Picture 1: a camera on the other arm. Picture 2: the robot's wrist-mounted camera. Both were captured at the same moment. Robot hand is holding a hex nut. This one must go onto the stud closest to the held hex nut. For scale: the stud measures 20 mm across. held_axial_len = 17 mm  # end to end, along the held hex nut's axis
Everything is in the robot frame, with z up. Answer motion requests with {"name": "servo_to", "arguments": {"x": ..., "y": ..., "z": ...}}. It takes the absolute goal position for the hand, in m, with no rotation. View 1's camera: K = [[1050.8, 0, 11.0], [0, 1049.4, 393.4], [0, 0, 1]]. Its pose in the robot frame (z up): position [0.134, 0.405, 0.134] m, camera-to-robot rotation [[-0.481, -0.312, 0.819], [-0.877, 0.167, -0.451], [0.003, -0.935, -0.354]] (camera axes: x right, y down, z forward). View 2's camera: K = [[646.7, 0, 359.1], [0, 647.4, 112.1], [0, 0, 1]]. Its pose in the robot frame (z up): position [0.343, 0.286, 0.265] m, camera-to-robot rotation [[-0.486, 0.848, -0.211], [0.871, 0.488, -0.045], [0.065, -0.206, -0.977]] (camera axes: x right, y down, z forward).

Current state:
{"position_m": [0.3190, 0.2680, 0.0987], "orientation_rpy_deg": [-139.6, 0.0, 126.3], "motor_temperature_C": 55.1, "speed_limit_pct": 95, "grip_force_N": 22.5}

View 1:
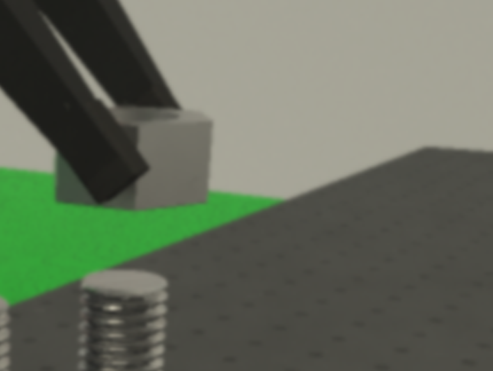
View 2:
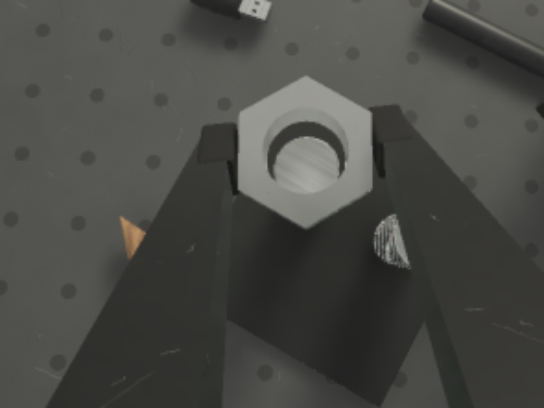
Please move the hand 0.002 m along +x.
{"name": "servo_to", "arguments": {"x": 0.3210, "y": 0.2680, "z": 0.0987}}
